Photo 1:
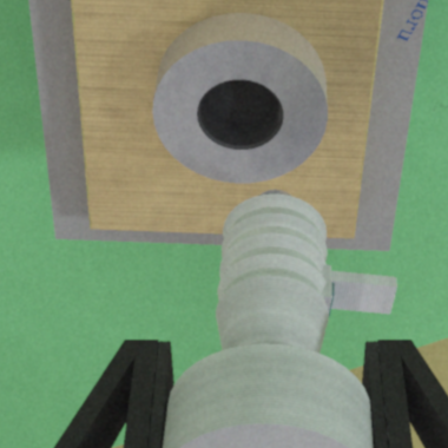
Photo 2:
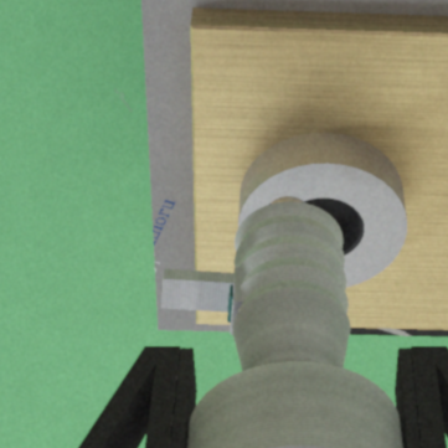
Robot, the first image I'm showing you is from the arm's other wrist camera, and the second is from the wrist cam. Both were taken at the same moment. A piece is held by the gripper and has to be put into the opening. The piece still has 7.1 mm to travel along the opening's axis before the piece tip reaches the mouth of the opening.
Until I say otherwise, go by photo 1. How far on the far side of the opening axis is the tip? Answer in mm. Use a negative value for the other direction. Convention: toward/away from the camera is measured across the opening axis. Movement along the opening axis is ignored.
9.2

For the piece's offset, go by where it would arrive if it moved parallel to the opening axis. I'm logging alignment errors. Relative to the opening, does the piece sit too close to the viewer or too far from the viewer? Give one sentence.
It sits too far from the viewer.

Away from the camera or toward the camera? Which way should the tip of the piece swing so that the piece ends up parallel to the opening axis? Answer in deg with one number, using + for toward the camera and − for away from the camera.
0

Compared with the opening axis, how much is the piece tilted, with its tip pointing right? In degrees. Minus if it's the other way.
1

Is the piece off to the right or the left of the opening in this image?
The right

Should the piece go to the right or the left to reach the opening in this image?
The left
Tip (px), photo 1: x=275, y=204
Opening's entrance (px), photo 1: x=240, y=115
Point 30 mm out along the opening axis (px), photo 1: x=232, y=276
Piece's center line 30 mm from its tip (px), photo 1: x=270, y=382
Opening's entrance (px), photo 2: x=322, y=229
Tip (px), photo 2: x=287, y=212
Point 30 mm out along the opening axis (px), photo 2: x=329, y=404
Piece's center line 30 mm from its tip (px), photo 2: x=293, y=400
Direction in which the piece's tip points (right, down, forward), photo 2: [-0.03, -0.63, 0.78]
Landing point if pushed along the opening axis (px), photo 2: x=287, y=176
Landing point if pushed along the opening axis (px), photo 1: x=275, y=171

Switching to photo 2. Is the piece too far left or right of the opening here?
left

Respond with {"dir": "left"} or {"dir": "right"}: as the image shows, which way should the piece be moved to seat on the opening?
{"dir": "right"}
